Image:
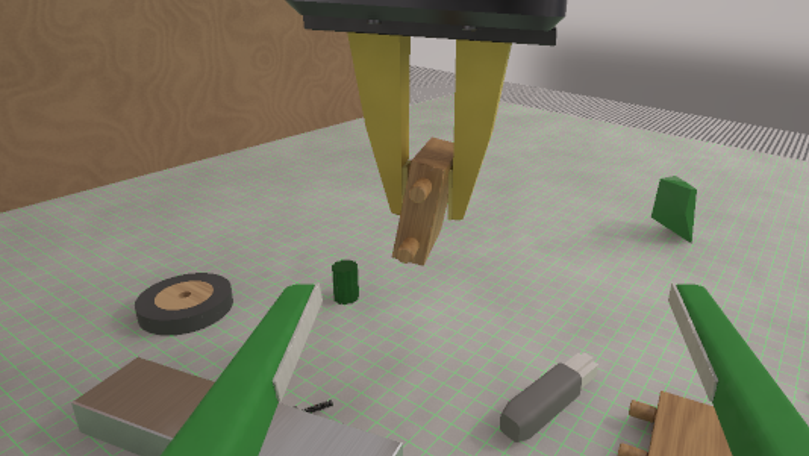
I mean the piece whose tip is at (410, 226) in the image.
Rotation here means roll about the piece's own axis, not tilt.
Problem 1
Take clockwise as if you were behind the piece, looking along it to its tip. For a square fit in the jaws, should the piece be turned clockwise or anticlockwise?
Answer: Clockwise
